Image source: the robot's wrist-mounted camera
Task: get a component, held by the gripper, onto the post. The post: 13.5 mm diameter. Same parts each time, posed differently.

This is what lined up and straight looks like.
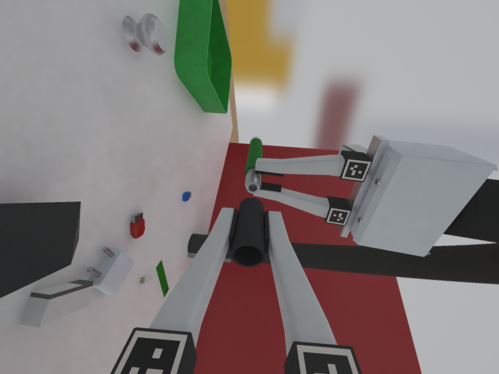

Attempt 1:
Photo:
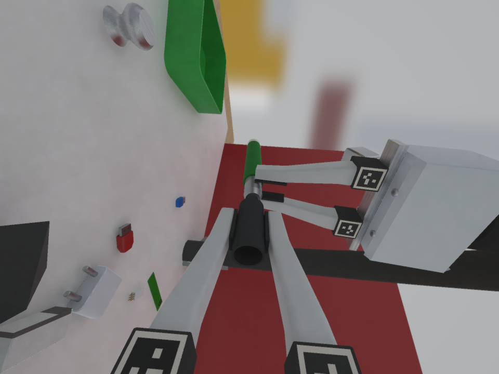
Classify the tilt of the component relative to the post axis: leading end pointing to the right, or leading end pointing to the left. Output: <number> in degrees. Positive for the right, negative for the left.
2
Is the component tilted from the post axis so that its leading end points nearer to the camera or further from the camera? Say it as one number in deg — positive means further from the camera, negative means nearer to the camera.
0
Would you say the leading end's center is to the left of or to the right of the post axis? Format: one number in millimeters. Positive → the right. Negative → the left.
-1
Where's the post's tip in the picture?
(252, 199)
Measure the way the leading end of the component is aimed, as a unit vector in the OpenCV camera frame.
[0.05, -0.50, 0.86]

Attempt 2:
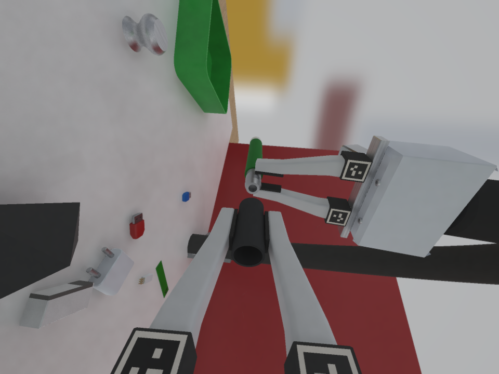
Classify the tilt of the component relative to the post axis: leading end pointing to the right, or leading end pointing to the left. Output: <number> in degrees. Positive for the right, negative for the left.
0
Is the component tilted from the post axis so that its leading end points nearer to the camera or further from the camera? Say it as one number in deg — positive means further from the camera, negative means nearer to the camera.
0
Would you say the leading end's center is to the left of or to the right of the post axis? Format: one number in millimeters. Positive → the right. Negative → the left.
0
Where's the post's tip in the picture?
(252, 188)
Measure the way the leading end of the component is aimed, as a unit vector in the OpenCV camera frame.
[0.05, -0.50, 0.86]

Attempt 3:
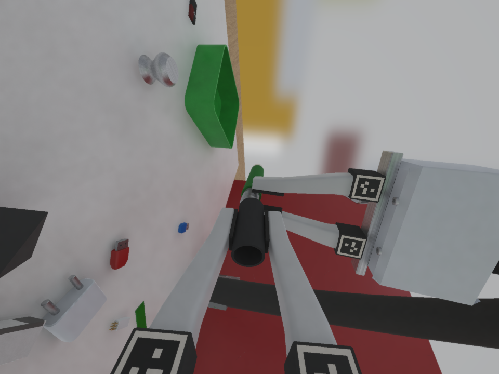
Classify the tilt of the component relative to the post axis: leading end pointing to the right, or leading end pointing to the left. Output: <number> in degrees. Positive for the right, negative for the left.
-5
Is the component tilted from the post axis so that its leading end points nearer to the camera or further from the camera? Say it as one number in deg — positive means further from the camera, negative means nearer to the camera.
-12
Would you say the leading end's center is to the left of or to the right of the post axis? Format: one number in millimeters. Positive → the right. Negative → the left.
2
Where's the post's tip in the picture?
(248, 207)
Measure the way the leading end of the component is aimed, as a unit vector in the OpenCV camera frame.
[0.05, -0.50, 0.86]

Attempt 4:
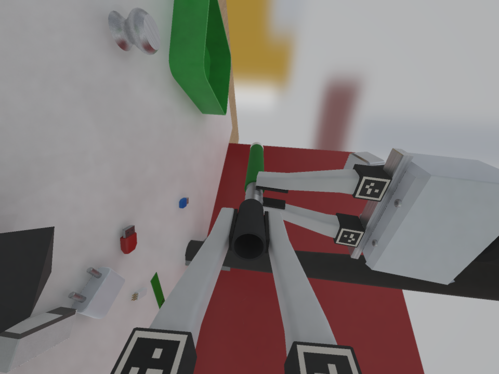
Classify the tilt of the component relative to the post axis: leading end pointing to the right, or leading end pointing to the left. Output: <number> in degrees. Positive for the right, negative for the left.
0
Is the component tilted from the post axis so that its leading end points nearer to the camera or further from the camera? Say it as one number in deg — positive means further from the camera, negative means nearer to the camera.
12
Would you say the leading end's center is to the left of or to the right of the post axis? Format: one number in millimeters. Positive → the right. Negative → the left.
-1
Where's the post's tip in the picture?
(253, 206)
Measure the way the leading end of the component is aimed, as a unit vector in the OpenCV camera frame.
[0.04, -0.32, 0.95]
